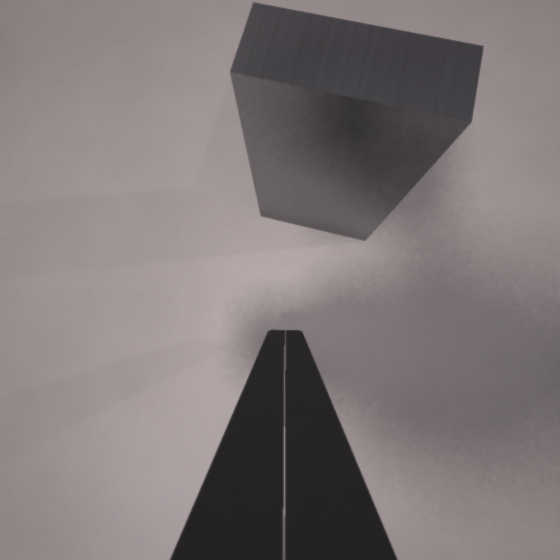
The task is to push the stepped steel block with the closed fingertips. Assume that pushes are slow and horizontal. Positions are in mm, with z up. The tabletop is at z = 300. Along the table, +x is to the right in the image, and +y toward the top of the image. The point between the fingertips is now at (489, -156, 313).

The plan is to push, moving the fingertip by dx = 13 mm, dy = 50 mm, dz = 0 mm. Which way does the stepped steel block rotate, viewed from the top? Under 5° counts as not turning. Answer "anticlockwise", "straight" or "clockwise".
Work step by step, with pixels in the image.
The push goes from (285, 334) to (318, 201).
In the image, it goes mostly up.
The center of mass is at (333, 145). Projected to the push's height, it's at (329, 162).
The push's line passes through the center of mass.
Pushing up, through the center of mass, slides it with almost no turn.
Answer: straight
